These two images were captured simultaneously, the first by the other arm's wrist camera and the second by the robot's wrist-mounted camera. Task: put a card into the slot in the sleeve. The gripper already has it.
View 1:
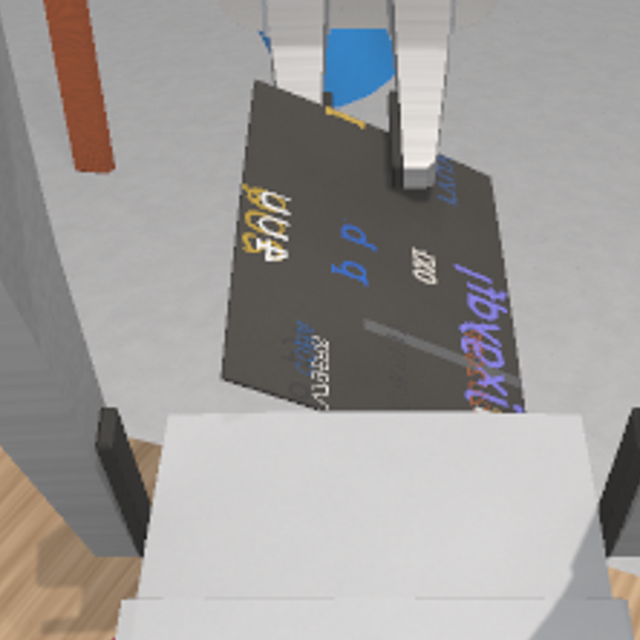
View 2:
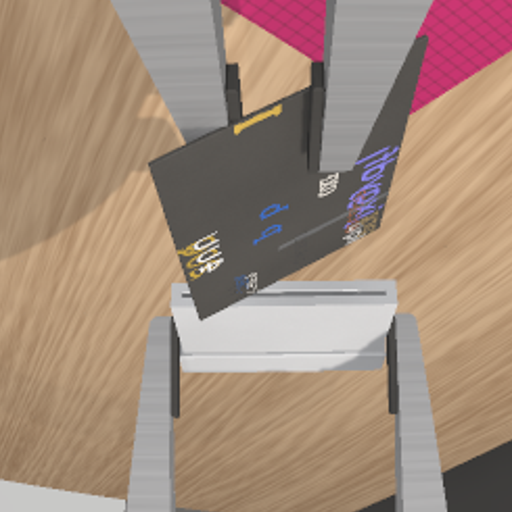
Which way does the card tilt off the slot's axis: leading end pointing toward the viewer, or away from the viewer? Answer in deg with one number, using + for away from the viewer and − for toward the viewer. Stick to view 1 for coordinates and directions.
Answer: 5

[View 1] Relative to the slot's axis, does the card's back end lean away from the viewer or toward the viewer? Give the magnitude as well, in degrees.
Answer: 5° toward

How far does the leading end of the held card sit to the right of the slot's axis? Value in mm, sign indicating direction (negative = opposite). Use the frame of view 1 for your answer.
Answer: 1.8

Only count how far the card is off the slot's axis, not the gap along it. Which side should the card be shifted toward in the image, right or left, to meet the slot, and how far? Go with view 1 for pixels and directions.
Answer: Left, 1.8 mm

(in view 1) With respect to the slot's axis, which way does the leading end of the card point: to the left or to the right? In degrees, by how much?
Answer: 1° right

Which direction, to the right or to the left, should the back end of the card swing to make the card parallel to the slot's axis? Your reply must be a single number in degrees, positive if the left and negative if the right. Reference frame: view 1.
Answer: -1

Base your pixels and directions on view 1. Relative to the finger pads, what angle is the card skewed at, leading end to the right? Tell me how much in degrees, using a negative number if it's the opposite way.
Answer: 0

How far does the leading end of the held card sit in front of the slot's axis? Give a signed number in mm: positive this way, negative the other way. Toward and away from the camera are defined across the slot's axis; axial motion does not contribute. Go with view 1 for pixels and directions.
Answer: -4.2

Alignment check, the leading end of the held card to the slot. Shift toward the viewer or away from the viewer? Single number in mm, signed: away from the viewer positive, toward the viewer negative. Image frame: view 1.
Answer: -4.2

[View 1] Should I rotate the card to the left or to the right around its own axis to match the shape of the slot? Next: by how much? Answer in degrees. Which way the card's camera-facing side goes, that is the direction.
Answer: 28° left

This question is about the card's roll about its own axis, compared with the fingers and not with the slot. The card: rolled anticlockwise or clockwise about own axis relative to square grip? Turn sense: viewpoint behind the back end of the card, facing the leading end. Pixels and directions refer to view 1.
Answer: anticlockwise
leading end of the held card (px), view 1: (386, 432)
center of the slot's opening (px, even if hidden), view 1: (374, 429)
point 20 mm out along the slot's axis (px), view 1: (374, 346)
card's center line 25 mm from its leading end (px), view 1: (383, 322)
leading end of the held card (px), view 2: (291, 272)
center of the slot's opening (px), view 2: (284, 293)
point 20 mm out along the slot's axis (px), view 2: (285, 259)
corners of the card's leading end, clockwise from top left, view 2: (203, 316), (373, 228), (374, 231), (205, 319)
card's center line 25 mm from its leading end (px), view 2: (291, 235)
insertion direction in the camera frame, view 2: [-0.01, 0.42, 0.91]
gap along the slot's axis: 3.9 mm
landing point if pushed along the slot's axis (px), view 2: (290, 279)
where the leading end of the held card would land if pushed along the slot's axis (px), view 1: (387, 450)

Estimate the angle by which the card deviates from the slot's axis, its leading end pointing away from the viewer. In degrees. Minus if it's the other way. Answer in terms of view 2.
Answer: 5
